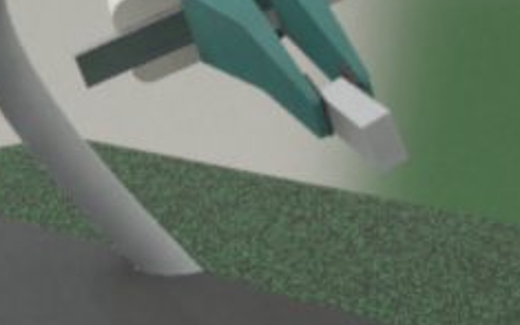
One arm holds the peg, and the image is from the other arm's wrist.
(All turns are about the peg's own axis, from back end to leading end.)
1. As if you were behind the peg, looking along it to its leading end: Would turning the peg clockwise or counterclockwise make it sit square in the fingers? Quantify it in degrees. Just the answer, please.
Counterclockwise, 8°
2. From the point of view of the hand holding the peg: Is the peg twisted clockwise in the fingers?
Yes
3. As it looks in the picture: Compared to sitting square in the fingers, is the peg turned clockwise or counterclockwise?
Counterclockwise
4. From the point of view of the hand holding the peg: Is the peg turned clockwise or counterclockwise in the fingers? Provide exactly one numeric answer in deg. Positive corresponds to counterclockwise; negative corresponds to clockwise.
-8
